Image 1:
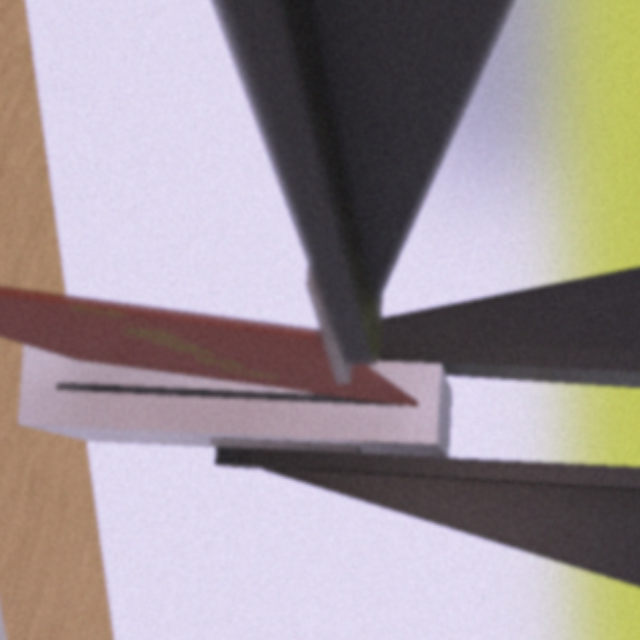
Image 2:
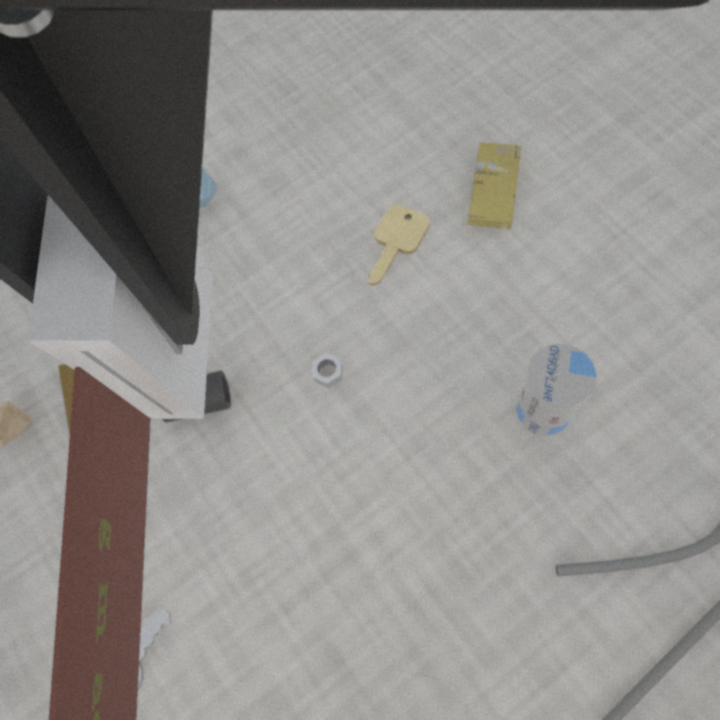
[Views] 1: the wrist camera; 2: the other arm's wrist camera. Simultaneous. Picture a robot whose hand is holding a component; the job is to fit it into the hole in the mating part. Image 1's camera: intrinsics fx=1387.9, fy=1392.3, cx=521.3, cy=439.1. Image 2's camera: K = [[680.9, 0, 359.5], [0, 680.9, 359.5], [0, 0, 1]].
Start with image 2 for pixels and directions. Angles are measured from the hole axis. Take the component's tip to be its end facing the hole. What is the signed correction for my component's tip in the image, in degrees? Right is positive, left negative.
2°
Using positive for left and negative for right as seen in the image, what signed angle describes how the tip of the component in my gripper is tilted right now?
2°
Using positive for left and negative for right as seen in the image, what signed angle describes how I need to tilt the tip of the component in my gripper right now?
-2°
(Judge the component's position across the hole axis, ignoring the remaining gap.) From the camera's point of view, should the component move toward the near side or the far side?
Toward the far side.
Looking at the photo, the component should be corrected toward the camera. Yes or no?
No
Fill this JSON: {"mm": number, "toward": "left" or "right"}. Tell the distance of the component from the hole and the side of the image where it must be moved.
{"mm": 3, "toward": "right"}
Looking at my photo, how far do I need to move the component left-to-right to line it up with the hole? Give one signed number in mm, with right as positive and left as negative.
+3 mm
